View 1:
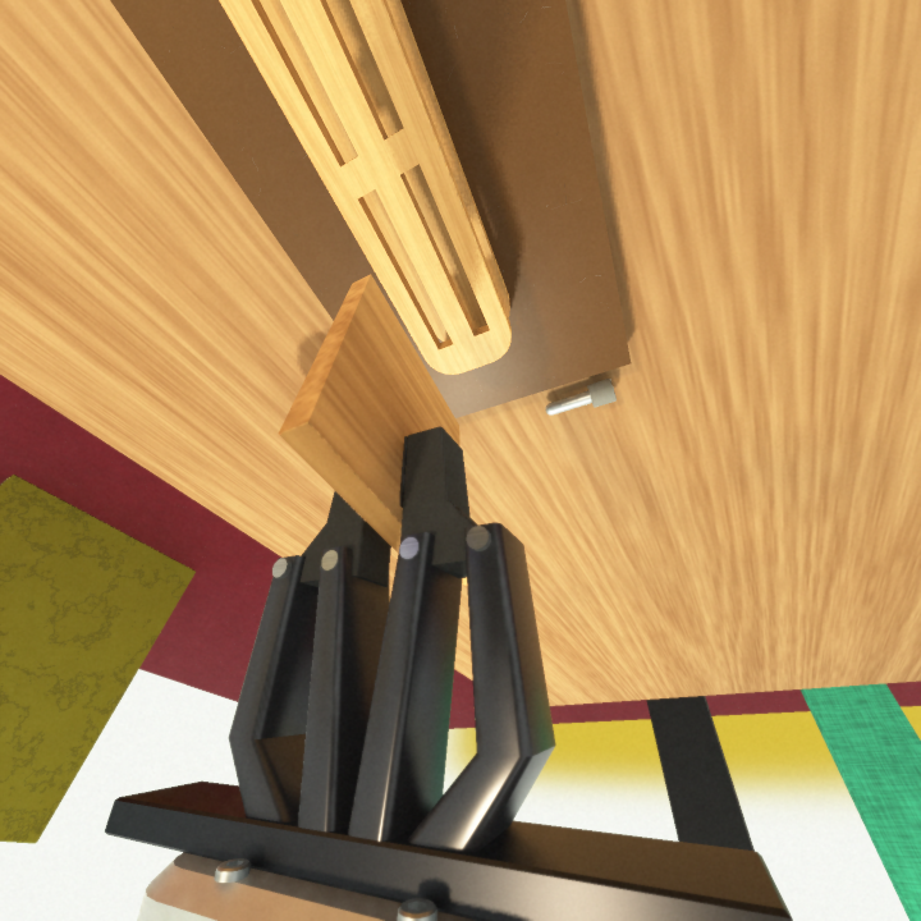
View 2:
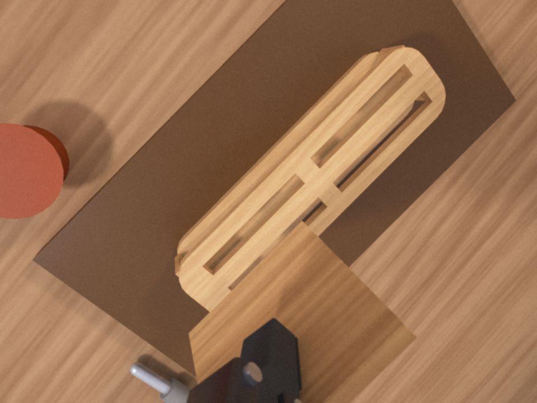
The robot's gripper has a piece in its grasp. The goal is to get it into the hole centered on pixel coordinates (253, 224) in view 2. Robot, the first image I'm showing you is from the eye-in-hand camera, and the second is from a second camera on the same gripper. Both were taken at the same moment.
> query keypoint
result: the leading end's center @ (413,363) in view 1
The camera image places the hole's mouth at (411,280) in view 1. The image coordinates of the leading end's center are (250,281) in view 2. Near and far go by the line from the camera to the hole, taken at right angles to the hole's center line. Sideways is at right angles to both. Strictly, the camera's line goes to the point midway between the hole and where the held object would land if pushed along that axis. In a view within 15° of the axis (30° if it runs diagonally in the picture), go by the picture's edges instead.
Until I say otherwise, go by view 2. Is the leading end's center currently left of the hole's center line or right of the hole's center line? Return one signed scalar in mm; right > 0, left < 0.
-13.2

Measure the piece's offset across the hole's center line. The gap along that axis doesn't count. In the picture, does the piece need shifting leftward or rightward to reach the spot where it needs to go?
It needs shifting rightward.

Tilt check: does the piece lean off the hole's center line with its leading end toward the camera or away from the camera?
Toward

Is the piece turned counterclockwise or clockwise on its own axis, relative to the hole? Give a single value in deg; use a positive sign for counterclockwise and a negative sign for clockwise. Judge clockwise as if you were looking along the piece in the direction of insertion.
0

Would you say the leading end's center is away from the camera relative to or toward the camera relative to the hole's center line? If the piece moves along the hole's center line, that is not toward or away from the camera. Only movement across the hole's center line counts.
Away
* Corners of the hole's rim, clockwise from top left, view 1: (357,199), (375,189), (453,344), (438,350)
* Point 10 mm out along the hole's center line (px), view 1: (407,290)
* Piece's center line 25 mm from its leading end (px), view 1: (407,405)
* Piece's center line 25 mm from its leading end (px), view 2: (267,315)
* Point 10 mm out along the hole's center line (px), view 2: (257,231)
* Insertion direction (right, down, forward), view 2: [-0.23, -0.25, 0.94]
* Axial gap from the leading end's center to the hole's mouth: 42.3 mm
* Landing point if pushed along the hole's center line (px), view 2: (234,245)
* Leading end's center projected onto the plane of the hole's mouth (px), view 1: (428,310)

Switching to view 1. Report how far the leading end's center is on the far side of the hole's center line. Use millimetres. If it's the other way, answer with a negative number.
9.3

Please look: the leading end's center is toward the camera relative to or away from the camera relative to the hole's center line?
Away
